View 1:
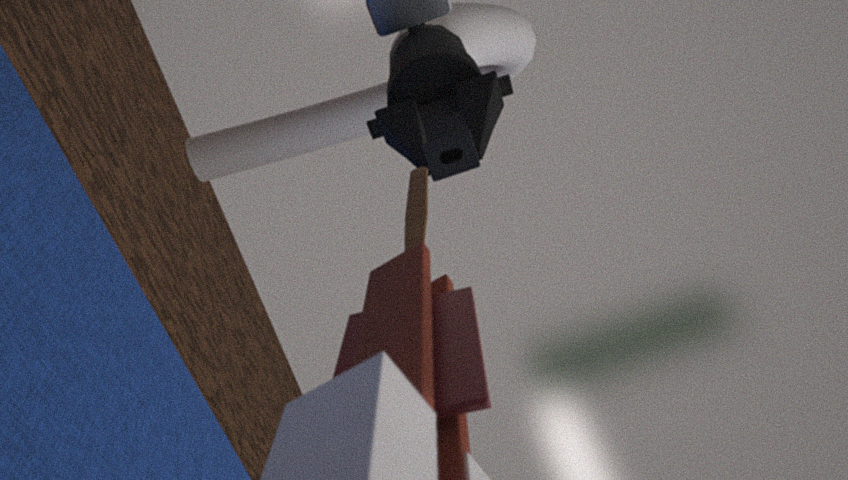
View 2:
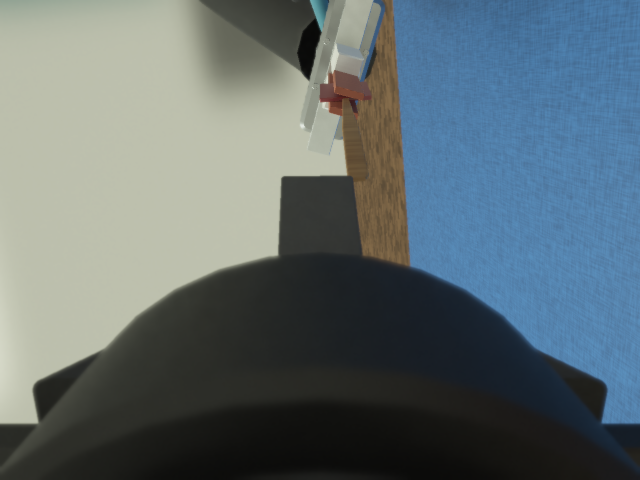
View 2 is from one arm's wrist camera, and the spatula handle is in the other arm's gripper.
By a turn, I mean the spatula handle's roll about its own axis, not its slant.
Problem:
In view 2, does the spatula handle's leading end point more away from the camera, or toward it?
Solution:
Toward
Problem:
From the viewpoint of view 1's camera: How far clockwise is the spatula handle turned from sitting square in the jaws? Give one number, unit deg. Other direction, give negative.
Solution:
+18
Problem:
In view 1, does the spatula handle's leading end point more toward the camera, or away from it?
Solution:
Away
